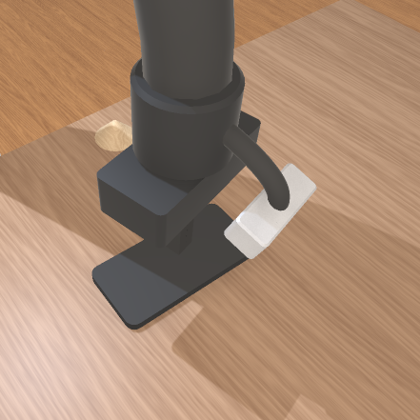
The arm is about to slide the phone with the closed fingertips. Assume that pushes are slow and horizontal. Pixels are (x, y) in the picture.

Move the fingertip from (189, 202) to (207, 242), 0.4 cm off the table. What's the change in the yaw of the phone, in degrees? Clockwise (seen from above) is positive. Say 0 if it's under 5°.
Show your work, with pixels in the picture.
In the picture, it goes mostly down.
The center of mass is at (176, 261).
The push's line passes right of the center of mass.
Pushing down, right of the center of mass, turns it clockwise.
Answer: 26
